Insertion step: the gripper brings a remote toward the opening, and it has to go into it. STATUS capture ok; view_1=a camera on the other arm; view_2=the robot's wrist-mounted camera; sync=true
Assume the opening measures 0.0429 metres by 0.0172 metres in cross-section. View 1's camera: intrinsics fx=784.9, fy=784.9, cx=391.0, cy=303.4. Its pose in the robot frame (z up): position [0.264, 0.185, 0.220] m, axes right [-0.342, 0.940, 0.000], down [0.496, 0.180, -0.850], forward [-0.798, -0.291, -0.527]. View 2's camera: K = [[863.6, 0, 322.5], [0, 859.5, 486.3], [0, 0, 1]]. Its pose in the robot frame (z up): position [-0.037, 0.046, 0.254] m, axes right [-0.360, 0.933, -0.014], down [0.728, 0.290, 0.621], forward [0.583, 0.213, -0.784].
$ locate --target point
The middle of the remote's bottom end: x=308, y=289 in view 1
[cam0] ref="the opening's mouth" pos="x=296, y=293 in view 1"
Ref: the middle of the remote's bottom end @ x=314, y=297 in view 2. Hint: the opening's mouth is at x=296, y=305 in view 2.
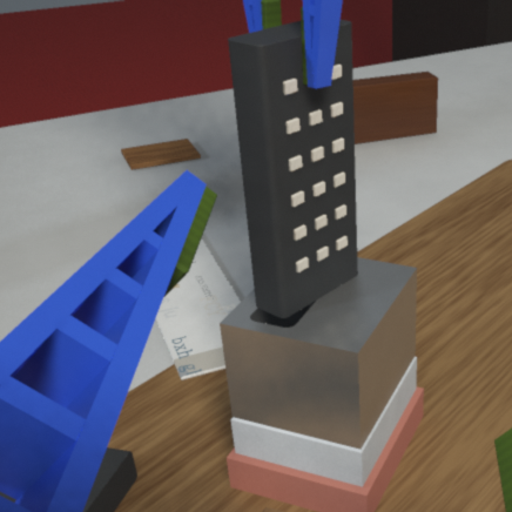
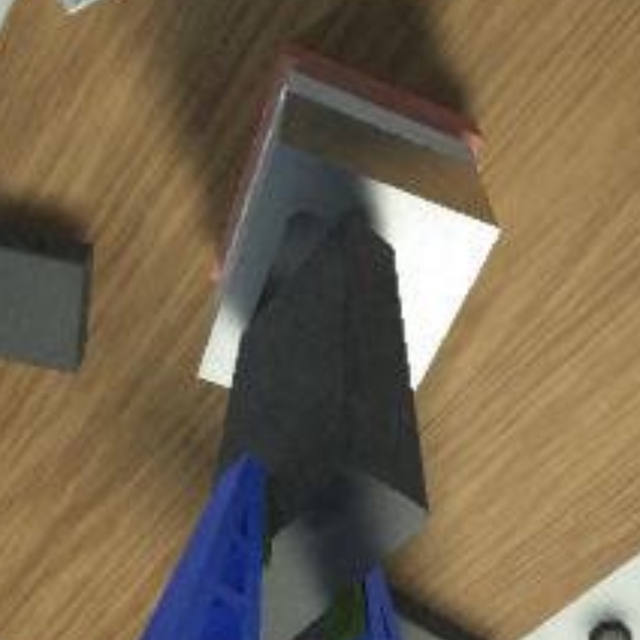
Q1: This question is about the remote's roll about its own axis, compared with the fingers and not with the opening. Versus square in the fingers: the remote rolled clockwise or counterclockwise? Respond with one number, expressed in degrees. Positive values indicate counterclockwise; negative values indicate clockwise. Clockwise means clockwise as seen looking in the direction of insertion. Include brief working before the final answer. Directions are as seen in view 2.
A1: Across its tip, its midline runs from x=288, y=277 to x=339, y=316
Square in the fingers, that would run from x=290, y=276 to x=338, y=318
So it's rolled about 5° counterclockwise
=> 5
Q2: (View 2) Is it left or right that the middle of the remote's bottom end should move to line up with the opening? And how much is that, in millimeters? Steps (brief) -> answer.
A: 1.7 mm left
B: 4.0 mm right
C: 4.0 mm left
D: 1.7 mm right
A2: Tip at x=314, y=297, opening at x=296, y=305
Gap along the axis ≈ 0.3 mm
Pushed straight in, it lands at x=314, y=296
Its miss has a component of 17.4 px right
Scale that way ≈ 4.4 px/mm
Offset = 17.4 / 4.4 = 4.0 mm
=> C
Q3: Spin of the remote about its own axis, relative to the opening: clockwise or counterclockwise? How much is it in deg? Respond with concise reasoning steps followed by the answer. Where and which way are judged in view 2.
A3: Across its tip, its midline runs from x=288, y=277 to x=339, y=316
Matched to the opening, that would run from x=283, y=286 to x=345, y=308
So it's rolled about 18° clockwise
=> clockwise, 18 deg
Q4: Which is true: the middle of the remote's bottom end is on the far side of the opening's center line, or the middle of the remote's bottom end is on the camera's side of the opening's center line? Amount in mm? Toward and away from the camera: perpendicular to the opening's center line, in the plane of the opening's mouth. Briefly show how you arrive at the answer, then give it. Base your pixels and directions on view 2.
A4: View 2: tip at x=314, y=297, opening at x=296, y=305
View 1: tip at x=308, y=289, opening at x=296, y=293
Let g be the gap along the axis, d the offset away from view 2's camera, and s the offset to the right in view 2
s ≈ 3.9 mm
In view 2 it looks -2.3 mm out along the axis: 0.45 g + 0.89 d - 0.02 s = -2.3
In view 1 it looks 1.2 mm out along the axis: 0.86 g - 0.5 d - 0.1 s = 1.2
Solving: g = 0.3 mm, d = -2.7 mm
=> camera's side, 2.7 mm
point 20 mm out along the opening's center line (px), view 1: x=293, y=244
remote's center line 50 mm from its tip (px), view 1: x=300, y=157
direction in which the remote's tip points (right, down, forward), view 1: [0.00, 0.85, 0.52]
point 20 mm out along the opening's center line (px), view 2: x=293, y=349
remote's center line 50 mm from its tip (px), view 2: x=308, y=419
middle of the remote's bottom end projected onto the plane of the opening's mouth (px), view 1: x=308, y=290
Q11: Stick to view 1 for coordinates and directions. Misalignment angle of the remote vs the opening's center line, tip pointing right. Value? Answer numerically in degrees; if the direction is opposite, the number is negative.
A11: 0
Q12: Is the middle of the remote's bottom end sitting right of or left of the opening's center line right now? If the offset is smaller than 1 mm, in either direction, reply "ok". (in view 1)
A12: right
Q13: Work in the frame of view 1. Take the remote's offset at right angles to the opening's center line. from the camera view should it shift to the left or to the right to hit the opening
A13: to the left
